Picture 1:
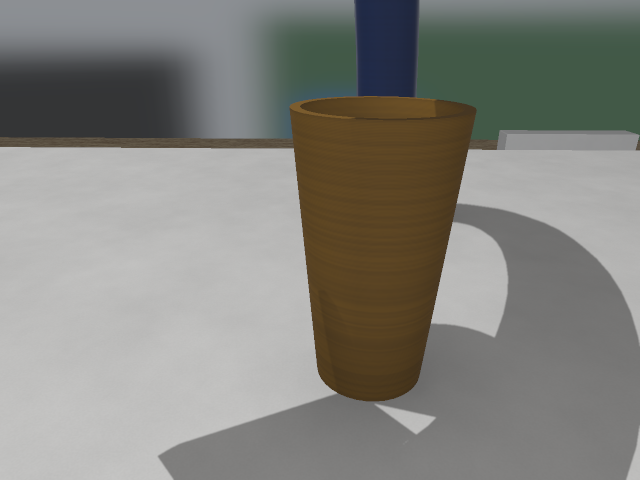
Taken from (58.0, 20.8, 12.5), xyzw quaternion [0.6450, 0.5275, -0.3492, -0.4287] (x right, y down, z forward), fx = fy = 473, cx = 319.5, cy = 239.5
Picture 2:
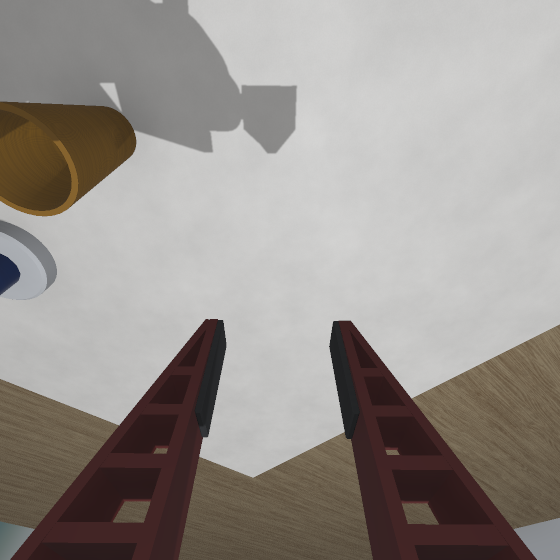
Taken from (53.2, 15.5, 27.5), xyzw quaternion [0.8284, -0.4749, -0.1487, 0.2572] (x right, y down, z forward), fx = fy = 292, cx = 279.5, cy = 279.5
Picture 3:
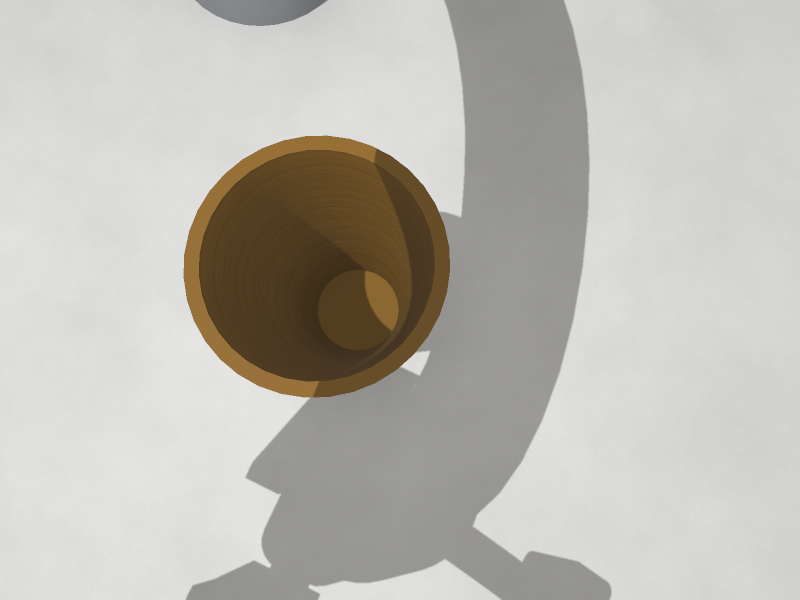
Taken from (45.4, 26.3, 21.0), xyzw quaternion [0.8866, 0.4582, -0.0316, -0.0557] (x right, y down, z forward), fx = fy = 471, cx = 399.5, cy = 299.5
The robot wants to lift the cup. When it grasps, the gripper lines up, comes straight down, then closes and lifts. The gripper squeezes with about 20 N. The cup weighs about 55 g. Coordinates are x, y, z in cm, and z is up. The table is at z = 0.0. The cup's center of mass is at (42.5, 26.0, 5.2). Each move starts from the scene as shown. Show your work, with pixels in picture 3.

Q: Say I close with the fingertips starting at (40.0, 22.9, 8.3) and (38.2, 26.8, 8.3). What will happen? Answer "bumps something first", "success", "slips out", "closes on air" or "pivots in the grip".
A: Open fingertips: (186, 269) and (269, 141)
Their height above the table: 8.3 cm
Way in: clear.
The fingers overlap it by 2.2 cm from their tips.
They meet a corner or a slope.
That's too steep for friction to hold.
Answer: slips out

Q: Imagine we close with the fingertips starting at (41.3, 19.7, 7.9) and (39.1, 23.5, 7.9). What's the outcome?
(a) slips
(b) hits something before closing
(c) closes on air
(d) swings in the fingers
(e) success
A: Open fingertips: (121, 375) and (194, 238)
Their height above the table: 7.9 cm
Way in: clear.
Between the pads: nothing. They close 0.5 cm to the side of it.
Answer: c
